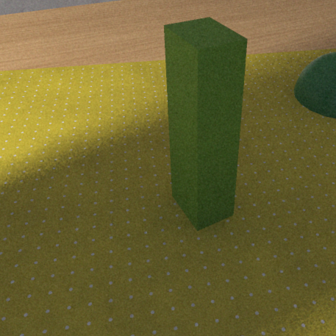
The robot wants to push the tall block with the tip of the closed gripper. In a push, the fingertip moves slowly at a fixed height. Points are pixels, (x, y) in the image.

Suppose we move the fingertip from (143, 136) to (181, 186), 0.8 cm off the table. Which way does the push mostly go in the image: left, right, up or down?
down

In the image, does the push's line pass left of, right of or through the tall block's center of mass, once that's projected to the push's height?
Left of it

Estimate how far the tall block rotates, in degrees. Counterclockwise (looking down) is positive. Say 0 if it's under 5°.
23
